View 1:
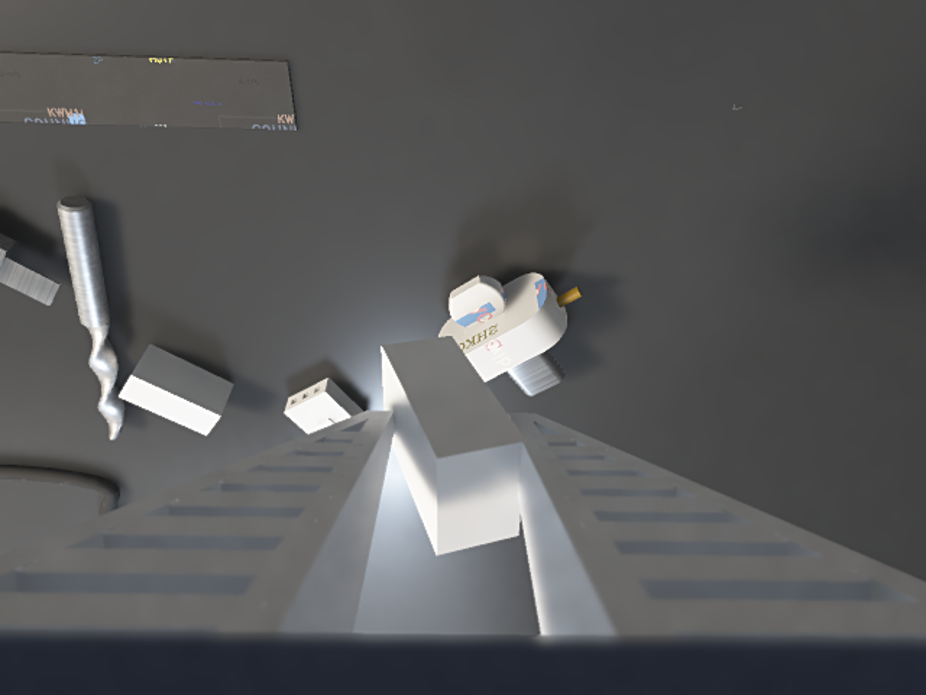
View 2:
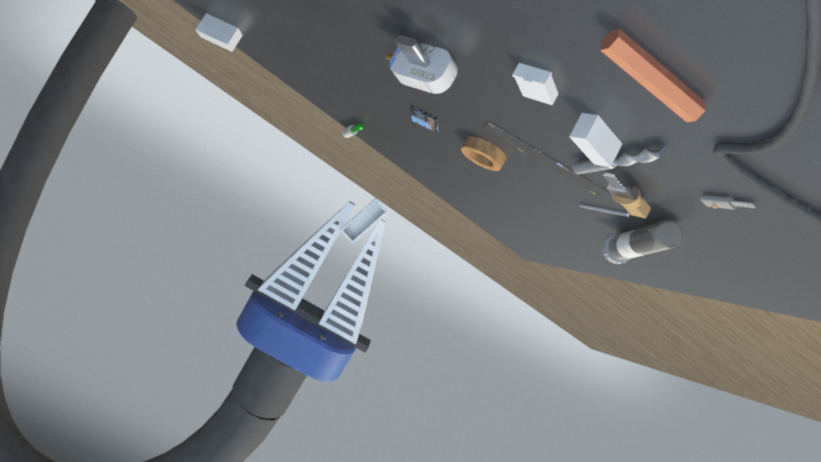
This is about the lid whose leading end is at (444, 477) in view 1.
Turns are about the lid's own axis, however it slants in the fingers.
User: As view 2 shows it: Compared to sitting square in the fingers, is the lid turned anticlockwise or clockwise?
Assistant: Clockwise

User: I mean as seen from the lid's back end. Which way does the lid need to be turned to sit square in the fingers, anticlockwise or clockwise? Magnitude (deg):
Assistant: Clockwise, 19 deg

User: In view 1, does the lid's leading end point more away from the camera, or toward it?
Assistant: Away
